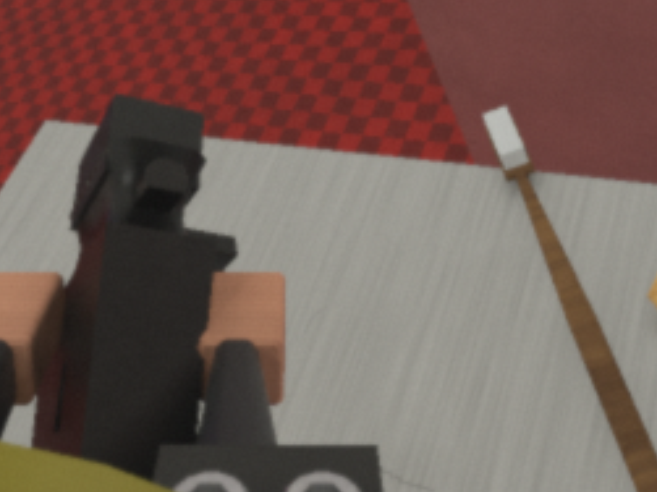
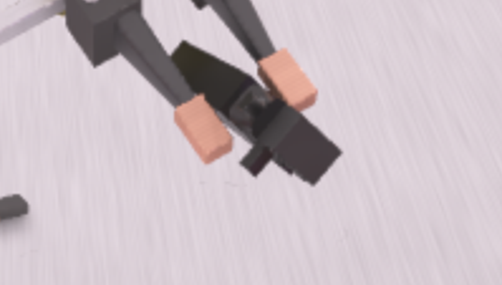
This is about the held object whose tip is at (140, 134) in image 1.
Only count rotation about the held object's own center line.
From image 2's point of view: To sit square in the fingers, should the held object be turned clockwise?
Yes
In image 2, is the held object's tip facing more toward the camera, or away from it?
Toward
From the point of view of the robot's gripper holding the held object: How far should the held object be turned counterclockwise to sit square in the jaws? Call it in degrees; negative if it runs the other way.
23.8
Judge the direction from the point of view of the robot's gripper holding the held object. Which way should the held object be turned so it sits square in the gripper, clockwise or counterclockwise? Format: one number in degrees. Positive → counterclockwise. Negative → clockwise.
23.8
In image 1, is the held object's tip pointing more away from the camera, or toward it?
Away
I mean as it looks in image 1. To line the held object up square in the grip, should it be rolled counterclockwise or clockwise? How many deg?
23.8° counterclockwise
